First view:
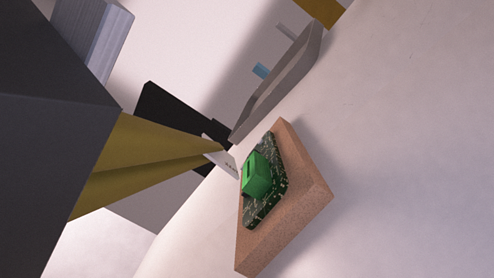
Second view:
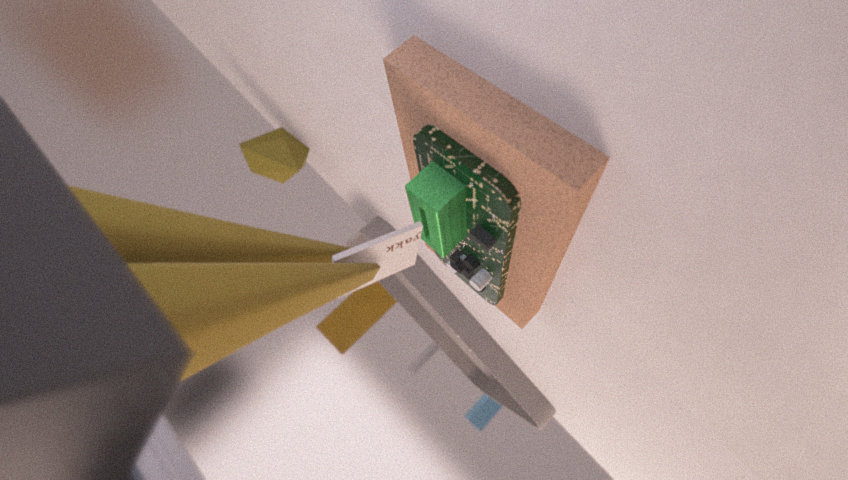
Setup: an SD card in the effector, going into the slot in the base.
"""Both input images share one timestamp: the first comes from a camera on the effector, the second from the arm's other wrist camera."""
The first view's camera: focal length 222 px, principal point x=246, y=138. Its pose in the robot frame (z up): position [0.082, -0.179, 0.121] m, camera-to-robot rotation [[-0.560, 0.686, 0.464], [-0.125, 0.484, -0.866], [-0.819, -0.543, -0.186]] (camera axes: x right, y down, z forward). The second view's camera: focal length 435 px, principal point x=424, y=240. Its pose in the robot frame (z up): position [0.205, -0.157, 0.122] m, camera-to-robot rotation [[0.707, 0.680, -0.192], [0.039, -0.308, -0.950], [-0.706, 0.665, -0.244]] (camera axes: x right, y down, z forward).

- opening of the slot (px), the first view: x=248, y=168
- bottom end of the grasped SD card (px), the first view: x=235, y=168
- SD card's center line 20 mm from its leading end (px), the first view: x=216, y=153
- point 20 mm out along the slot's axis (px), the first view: x=225, y=153
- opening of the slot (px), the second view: x=425, y=225
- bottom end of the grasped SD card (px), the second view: x=417, y=243
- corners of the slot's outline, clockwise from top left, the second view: x=418, y=205, x=425, y=211, x=431, y=242, x=425, y=237
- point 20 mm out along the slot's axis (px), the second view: x=386, y=262
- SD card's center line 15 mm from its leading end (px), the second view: x=380, y=259
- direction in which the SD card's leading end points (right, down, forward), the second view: [0.85, -0.36, 0.39]
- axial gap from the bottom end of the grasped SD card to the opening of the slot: 7.9 mm
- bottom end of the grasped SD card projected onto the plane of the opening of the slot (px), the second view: x=432, y=229
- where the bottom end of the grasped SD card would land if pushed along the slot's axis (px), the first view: x=244, y=174
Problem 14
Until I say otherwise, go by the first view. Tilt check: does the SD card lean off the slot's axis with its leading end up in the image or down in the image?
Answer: down
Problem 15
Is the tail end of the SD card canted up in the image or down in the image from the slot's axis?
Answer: up
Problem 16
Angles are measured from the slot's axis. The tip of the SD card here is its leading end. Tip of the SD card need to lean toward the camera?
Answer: Yes
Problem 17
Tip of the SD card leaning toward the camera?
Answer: No
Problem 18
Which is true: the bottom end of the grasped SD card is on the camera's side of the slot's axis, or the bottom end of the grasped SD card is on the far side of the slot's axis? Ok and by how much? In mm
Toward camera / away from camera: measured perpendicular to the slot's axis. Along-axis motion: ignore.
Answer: camera's side, 0.5 mm
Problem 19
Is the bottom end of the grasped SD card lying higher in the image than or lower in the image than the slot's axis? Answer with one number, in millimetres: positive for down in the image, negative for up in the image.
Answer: 4.8
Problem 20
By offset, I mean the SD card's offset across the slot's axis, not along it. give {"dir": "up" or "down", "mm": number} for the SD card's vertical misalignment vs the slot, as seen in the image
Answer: {"dir": "down", "mm": 4.8}
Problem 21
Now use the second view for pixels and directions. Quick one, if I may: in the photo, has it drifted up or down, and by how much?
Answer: Down, 2.9 mm
